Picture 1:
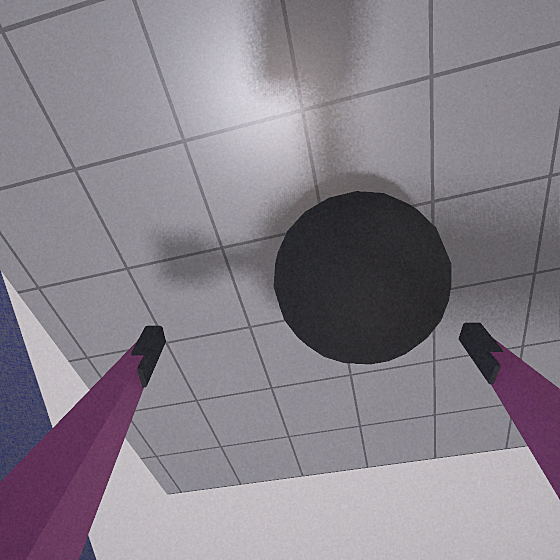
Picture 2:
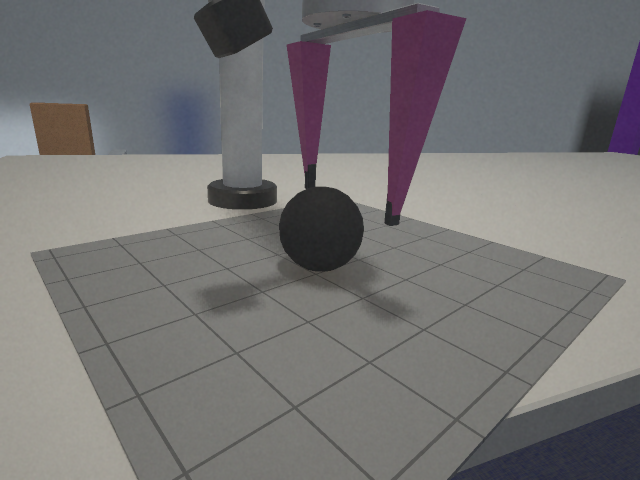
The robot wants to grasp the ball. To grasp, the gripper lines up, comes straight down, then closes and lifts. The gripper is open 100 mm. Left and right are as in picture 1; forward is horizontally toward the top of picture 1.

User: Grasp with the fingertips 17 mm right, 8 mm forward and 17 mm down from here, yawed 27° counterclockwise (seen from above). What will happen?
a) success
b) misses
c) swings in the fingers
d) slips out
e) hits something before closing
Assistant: a
